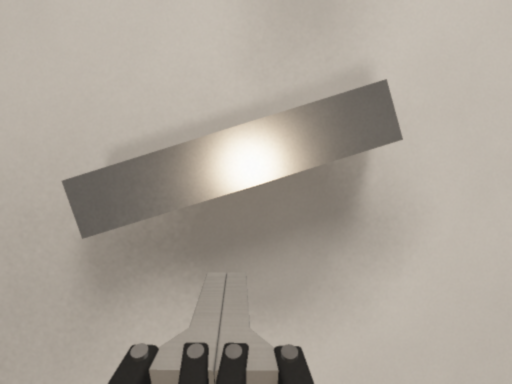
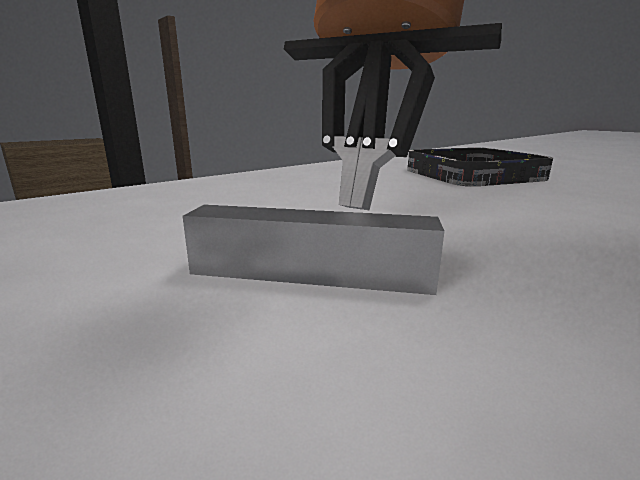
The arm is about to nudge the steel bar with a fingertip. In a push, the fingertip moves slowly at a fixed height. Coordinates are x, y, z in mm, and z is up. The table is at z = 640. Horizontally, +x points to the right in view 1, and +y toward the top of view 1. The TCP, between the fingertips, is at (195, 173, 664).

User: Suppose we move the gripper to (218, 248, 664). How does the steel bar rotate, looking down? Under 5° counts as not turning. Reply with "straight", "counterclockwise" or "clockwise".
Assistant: counterclockwise

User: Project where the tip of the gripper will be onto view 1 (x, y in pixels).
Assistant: (289, 91)

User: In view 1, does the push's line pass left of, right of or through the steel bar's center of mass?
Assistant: Right of it

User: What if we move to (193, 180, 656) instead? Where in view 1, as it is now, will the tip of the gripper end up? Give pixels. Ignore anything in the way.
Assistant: (225, 265)

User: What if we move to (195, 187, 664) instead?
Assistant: (226, 253)

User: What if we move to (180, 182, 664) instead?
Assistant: (190, 266)

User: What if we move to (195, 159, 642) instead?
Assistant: (231, 298)
